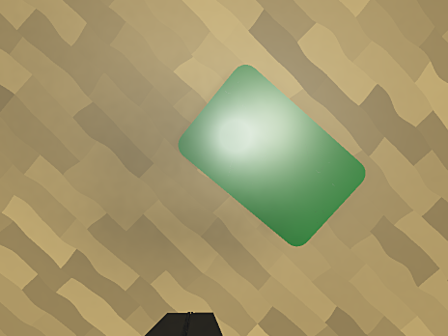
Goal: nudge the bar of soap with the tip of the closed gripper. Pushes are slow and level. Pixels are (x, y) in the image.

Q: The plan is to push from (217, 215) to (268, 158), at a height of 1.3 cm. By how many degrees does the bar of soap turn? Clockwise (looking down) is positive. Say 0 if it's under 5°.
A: 0
